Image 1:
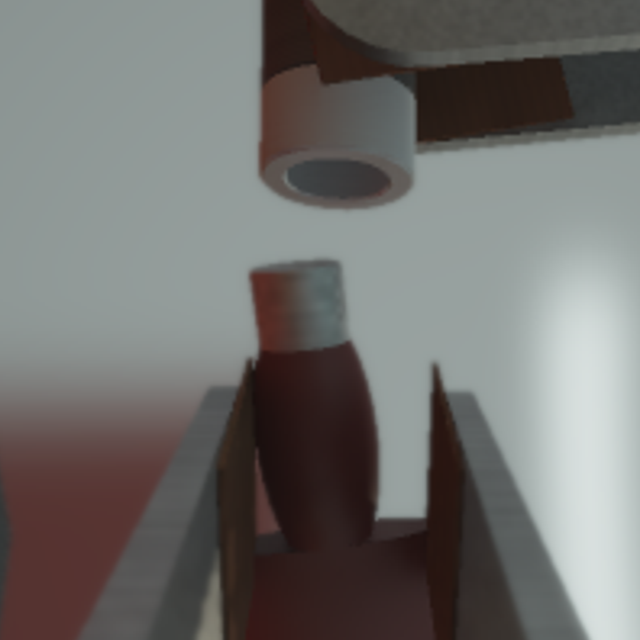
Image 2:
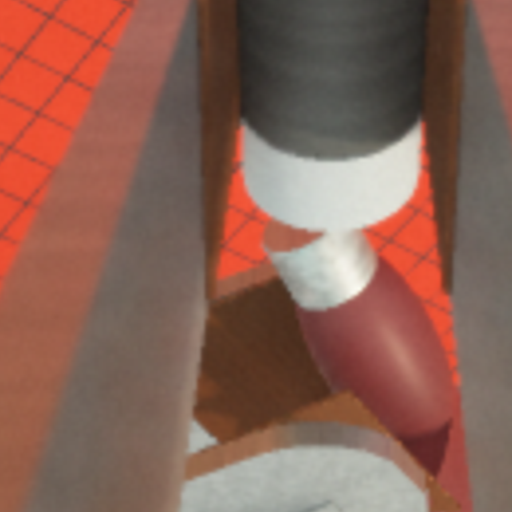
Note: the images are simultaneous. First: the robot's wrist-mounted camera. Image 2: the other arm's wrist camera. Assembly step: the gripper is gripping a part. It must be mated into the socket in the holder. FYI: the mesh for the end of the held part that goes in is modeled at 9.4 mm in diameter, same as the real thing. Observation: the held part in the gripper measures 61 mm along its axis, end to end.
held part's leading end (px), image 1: [295, 265]
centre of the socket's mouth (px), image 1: [337, 181]
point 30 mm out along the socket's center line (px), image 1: [335, 461]
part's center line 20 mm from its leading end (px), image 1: [319, 454]
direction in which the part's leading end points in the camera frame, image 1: [-0.07, -0.95, -0.30]
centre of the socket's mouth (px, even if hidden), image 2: [331, 172]
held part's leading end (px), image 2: [302, 220]
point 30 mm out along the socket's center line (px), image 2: [329, 379]
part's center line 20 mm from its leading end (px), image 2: [382, 355]
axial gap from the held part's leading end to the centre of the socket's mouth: 10 mm
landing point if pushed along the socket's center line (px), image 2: [301, 142]
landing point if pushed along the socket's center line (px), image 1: [296, 168]

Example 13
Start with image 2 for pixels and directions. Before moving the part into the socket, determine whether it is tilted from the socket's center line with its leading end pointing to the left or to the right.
left

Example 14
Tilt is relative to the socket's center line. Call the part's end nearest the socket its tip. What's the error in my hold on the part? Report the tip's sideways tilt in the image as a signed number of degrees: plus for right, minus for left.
-25°

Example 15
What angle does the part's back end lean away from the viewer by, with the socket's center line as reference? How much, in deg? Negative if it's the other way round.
-8

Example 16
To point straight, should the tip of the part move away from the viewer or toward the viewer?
toward

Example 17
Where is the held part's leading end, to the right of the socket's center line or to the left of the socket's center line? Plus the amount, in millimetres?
3 mm left

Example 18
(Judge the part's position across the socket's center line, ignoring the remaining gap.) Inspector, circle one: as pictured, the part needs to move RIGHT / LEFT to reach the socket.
Right

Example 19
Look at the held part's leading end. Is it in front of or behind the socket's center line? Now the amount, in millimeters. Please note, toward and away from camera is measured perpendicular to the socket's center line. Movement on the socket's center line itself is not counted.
4 mm behind

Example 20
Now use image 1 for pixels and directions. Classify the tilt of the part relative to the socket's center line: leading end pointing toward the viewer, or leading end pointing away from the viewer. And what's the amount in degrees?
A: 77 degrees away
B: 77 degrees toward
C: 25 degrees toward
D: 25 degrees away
C

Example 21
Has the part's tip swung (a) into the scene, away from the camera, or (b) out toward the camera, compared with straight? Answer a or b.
b

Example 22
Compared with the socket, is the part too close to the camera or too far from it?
Too close

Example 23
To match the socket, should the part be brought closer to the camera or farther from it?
Farther

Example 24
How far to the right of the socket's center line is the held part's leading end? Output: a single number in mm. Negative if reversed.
-4

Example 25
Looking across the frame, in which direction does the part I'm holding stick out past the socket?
To the left.
